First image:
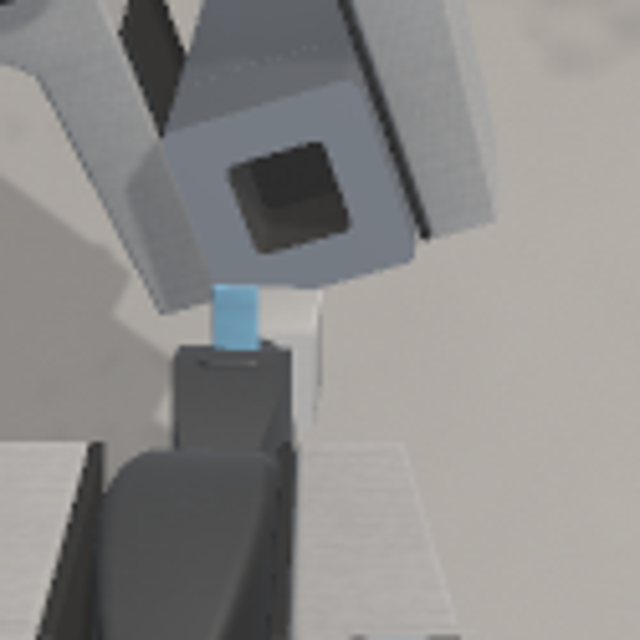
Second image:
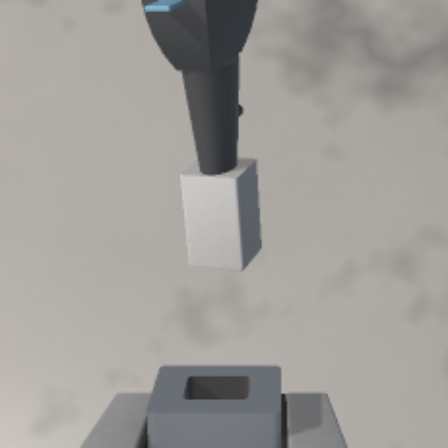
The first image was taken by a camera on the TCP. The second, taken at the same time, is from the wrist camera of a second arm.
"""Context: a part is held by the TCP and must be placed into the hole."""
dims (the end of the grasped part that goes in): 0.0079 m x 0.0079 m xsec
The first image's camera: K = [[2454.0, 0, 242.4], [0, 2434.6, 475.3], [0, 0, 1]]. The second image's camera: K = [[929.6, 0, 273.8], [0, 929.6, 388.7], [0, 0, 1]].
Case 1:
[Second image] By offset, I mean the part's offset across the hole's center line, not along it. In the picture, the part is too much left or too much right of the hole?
Too much right
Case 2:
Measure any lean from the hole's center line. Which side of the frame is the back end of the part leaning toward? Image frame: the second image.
Left
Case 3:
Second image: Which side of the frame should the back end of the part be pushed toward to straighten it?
Right
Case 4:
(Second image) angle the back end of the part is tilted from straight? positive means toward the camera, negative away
+9°
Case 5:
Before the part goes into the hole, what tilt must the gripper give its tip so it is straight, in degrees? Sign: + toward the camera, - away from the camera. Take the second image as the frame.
+9°
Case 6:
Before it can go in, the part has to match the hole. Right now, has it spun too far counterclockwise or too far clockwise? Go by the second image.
clockwise
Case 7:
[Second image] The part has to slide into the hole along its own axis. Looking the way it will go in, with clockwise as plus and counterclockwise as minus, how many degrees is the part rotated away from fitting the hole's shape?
+18°
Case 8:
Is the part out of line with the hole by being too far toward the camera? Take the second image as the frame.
No
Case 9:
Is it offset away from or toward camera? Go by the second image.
Away
